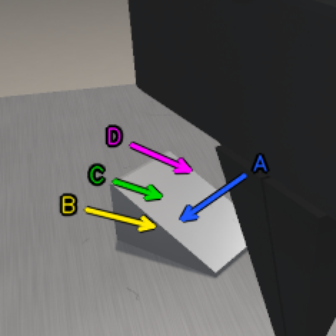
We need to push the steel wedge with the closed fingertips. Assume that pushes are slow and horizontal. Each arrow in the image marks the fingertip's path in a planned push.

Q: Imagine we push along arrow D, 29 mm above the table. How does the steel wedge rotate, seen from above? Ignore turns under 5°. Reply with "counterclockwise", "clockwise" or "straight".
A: clockwise
